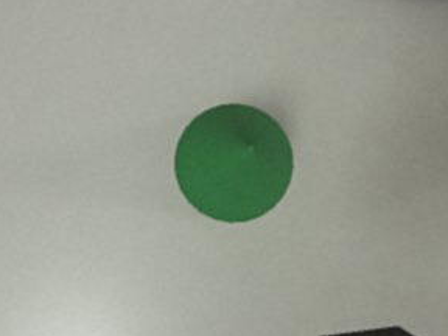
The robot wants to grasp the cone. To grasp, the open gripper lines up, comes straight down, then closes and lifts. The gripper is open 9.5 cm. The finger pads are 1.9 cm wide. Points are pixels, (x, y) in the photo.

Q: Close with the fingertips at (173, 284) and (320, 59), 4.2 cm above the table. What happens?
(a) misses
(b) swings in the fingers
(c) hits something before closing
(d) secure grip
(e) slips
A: d
